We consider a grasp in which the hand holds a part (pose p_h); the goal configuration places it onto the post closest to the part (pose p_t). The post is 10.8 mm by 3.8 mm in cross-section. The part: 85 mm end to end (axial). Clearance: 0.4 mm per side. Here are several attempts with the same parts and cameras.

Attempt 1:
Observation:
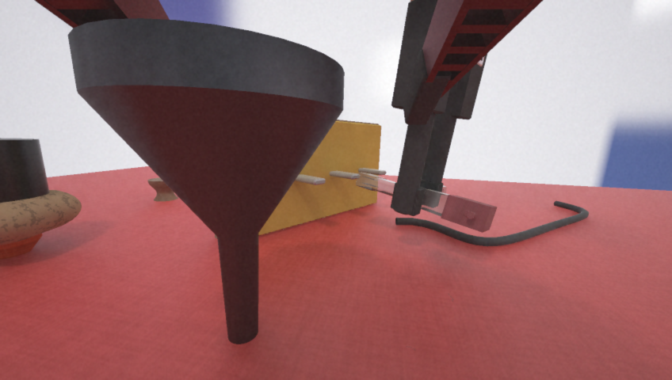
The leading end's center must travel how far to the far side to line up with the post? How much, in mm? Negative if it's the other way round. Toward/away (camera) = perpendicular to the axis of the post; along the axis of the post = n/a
+1
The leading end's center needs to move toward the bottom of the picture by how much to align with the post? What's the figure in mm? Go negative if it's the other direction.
-1
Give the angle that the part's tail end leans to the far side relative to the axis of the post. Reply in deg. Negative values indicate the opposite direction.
+3
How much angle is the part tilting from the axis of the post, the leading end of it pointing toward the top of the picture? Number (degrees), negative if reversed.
+7
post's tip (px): [356, 176]
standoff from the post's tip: 8 mm

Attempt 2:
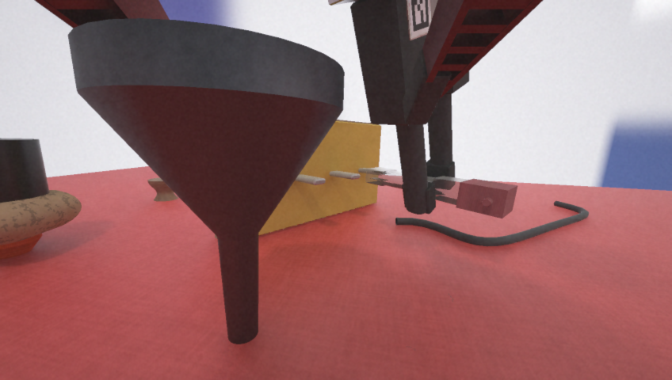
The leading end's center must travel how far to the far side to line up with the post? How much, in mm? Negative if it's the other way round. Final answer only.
+1
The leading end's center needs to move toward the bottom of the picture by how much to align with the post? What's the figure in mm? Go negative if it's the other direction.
+4
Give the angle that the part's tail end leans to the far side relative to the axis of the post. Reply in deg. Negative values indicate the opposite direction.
-1
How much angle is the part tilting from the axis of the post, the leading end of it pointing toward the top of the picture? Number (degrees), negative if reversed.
+2
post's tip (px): [356, 176]
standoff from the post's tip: 15 mm

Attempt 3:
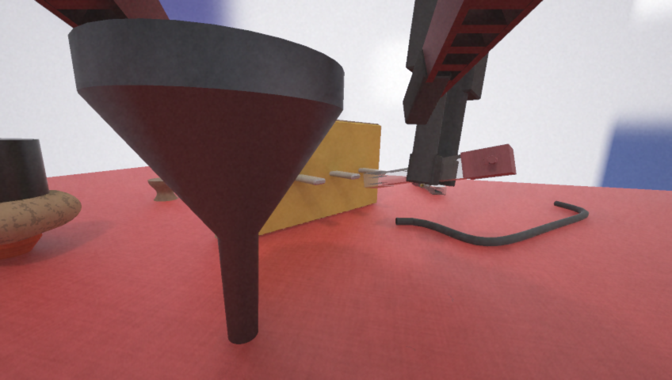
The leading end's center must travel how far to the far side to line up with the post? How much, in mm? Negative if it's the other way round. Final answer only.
+3
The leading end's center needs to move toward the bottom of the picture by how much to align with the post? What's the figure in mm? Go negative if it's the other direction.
-2
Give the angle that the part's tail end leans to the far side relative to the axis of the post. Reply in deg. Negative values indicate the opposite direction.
+2
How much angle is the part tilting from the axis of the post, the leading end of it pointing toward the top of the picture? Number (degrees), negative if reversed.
-15
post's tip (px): [356, 176]
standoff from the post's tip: 15 mm

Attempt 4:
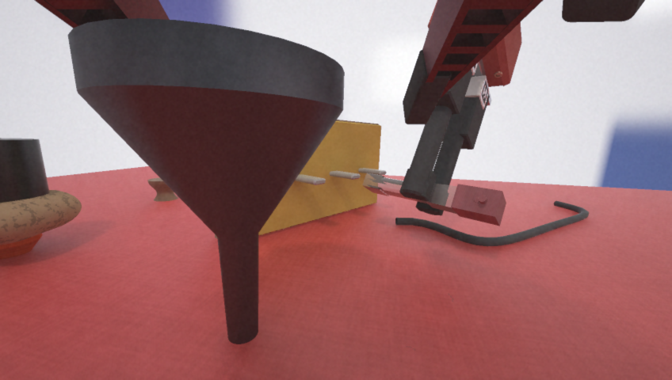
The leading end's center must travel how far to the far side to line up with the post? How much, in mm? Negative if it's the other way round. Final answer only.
-3
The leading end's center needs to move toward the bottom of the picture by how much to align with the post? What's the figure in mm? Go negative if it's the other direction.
-3
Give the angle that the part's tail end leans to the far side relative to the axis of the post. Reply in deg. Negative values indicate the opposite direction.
+1
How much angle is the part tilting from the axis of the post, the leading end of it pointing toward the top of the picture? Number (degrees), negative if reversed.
+1
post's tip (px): [356, 176]
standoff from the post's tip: 11 mm

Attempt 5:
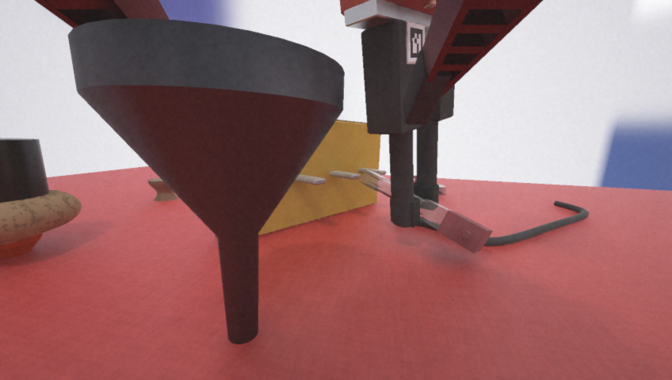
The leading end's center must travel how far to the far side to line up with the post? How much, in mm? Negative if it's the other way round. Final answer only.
-2
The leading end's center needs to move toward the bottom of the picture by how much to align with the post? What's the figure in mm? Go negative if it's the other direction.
+1
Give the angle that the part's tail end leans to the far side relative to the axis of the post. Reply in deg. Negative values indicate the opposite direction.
+2
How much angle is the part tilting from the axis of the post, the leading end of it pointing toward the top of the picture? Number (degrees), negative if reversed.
+17
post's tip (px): [356, 176]
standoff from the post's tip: 10 mm

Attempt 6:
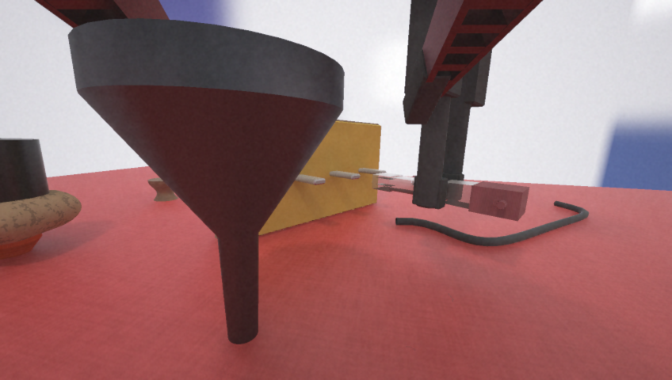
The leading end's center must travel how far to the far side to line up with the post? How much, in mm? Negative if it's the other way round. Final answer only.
0
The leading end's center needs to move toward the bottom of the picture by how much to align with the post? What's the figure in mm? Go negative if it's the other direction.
0
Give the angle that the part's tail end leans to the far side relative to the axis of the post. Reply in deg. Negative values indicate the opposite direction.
0
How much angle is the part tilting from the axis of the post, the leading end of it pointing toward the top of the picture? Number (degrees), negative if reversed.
0
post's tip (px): [356, 176]
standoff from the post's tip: 20 mm

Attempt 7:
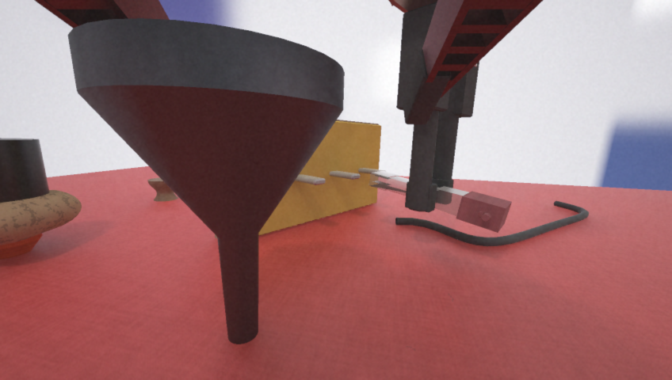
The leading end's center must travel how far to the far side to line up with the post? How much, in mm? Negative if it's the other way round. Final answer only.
-7
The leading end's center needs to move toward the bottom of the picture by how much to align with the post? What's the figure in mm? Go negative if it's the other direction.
+1
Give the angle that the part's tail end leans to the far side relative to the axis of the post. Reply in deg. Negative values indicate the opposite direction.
+4
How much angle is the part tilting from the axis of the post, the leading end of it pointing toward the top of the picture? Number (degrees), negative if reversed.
+7
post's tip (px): [356, 176]
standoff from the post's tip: 13 mm

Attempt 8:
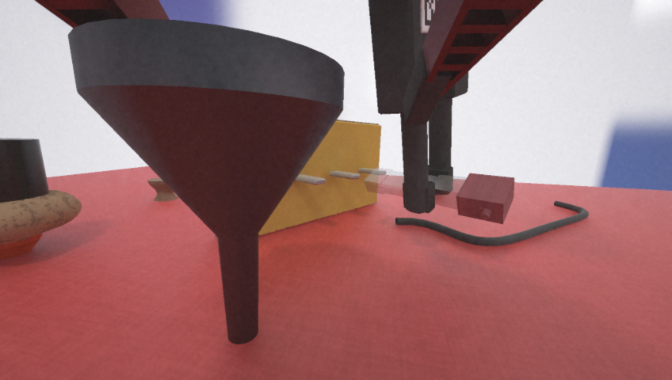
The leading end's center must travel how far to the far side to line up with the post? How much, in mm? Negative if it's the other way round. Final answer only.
0
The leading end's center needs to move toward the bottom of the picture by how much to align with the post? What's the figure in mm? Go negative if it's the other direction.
0
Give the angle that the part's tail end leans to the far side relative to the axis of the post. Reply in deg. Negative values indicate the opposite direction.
0
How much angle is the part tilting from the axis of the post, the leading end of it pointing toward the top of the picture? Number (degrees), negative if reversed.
0
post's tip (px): [356, 176]
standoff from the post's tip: 14 mm
